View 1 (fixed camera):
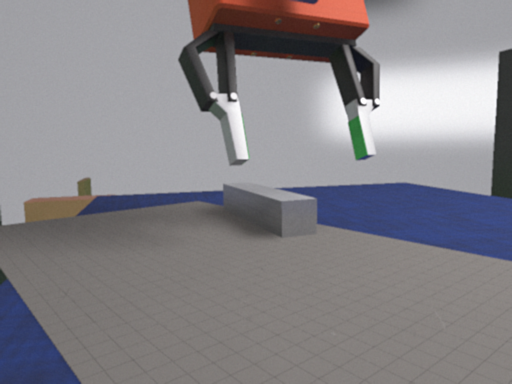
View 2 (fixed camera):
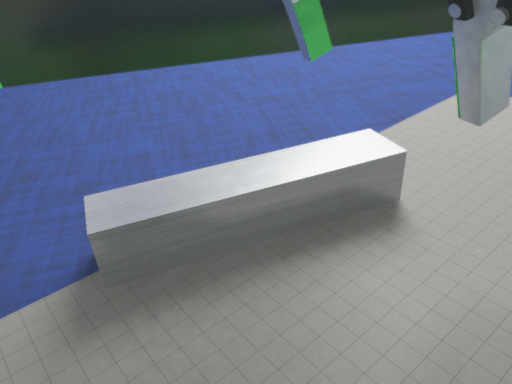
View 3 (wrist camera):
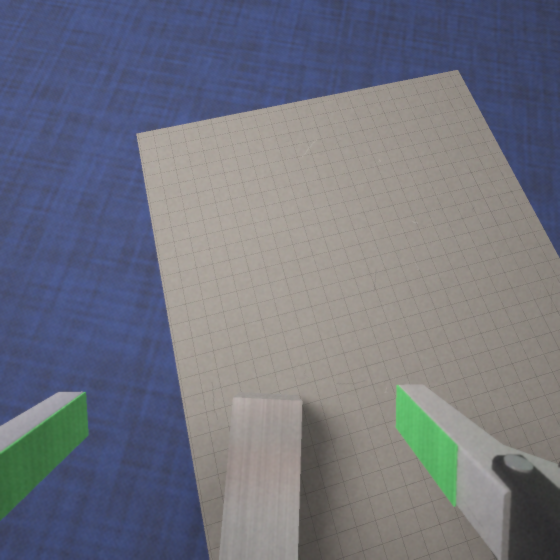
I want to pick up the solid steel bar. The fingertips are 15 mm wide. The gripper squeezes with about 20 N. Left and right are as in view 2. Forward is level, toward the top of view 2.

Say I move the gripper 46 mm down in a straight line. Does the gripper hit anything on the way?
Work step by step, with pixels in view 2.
Path of the gripper's tip: (382, 76) to (374, 160)
Height above the table: 58 mm to 13 mm
Nothing is in the way.
Answer: No.
